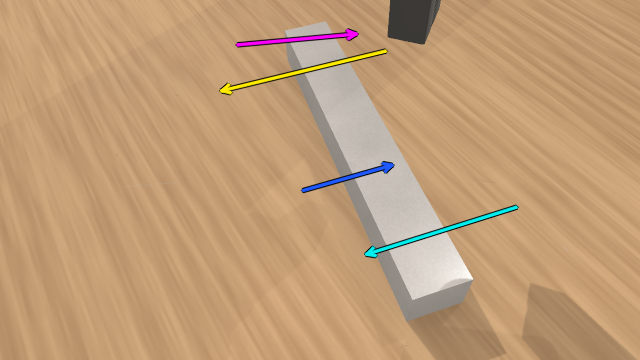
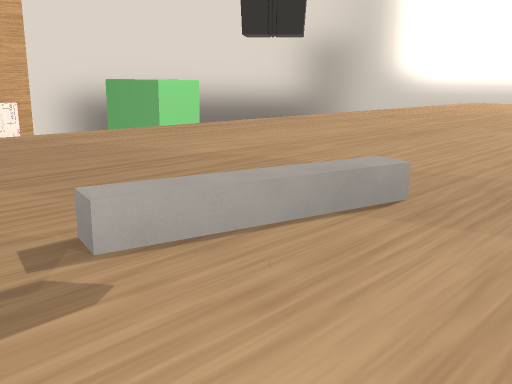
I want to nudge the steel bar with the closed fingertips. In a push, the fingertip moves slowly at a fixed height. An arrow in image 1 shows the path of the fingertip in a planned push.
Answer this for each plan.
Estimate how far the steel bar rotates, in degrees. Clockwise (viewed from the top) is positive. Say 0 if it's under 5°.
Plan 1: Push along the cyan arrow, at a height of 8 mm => 23
